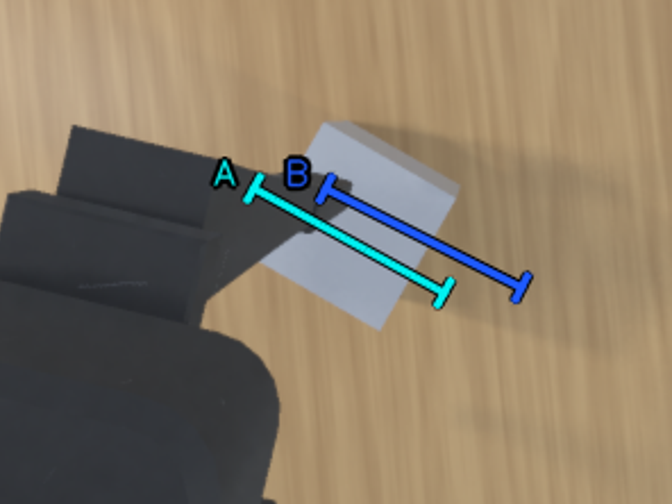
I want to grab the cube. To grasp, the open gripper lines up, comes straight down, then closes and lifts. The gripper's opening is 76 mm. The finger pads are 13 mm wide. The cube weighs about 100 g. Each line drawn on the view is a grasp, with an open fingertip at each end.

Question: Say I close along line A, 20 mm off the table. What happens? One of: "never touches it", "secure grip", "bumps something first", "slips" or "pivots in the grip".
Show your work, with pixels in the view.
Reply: Open fingertips: [253, 188] and [444, 293]
Way in: clear.
The fingers overlap it by 28 mm from their tips.
Width at the pads: 48 mm
Once gripped, the pads press on it head-on.
Weight: about 100 g
Center of mass: [362, 217], 10 mm horizontally from the middle of where it's gripped
The pads can hold that.
Answer: secure grip
